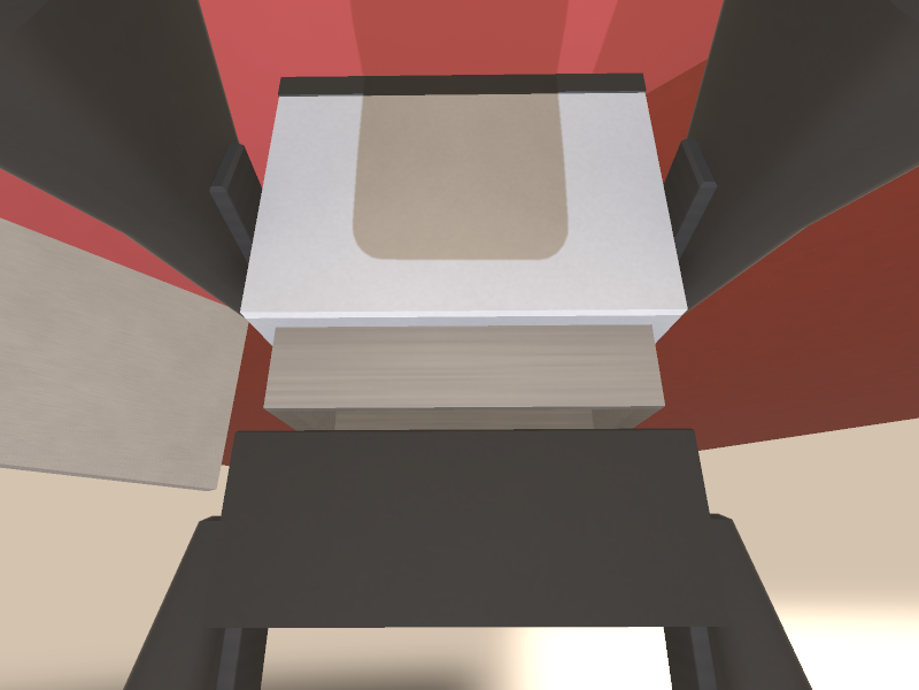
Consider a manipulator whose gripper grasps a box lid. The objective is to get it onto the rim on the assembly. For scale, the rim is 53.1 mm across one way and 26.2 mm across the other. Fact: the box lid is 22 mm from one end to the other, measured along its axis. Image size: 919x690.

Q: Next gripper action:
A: It's lined up and straight, so push it straight on.
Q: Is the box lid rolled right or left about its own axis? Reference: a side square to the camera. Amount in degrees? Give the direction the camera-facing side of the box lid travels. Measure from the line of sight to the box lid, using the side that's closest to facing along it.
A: 0°
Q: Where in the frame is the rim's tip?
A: [463, 428]
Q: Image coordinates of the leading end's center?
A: [464, 450]
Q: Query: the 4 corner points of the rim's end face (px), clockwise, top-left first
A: [263, 408], [665, 406], [610, 443], [318, 445]
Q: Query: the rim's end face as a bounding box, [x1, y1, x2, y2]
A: [263, 406, 665, 445]
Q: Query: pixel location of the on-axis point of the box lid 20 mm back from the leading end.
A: [465, 595]
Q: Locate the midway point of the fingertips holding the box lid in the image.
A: [464, 516]
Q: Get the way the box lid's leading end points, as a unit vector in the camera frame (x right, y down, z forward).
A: [0.00, -0.93, 0.37]
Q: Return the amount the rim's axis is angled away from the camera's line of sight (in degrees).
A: 78°
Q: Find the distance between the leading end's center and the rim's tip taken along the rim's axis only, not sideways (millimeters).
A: 3 mm
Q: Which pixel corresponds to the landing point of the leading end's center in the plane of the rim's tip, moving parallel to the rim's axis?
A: [463, 428]
